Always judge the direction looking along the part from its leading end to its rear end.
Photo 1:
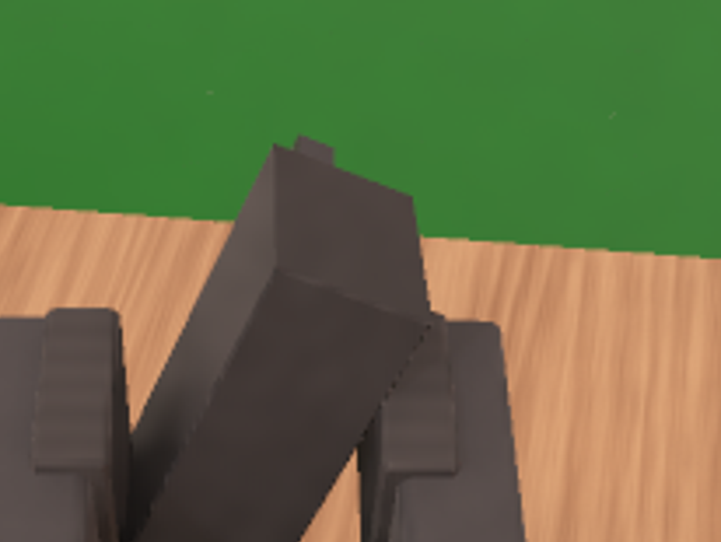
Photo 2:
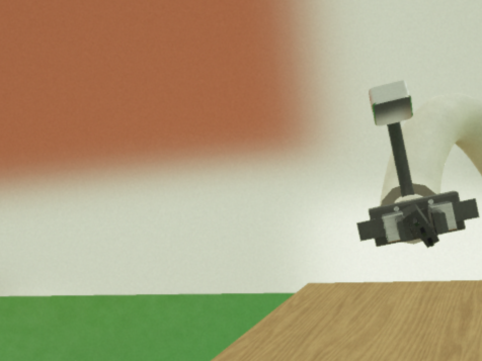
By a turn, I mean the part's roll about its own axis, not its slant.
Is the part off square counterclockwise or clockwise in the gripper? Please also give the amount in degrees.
Counterclockwise, 23 degrees
